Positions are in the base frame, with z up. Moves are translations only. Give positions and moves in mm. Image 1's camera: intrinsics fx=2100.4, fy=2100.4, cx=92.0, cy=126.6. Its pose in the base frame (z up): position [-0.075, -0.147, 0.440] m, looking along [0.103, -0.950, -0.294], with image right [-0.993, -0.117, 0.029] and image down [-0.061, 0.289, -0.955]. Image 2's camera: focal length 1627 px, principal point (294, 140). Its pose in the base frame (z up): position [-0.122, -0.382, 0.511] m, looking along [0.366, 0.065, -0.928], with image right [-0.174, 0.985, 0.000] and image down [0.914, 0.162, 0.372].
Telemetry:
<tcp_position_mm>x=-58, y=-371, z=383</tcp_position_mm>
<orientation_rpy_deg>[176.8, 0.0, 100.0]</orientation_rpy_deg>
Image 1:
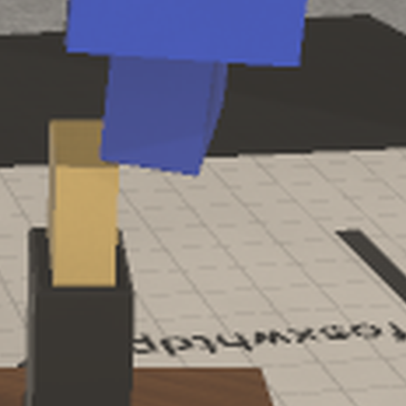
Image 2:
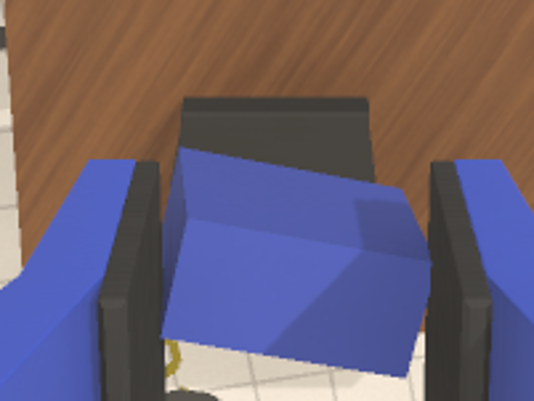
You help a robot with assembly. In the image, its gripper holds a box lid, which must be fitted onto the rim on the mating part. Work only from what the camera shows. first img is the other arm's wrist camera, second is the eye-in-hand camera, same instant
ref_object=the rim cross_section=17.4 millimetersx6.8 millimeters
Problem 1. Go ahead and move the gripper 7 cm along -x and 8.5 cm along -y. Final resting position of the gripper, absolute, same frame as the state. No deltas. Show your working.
Now at x=-58, y=-371, z=383
Move by x=-70, y=-85, z=0
x: -58 - 70 = -128
y: -371 - 85 = -456
z: 383 + 0 = 383
=> x=-128, y=-456, z=383
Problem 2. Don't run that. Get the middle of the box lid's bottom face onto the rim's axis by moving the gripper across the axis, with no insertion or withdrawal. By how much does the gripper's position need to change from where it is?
x=9, y=1, z=0
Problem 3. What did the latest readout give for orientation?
[176.8, 0.0, 100.0]
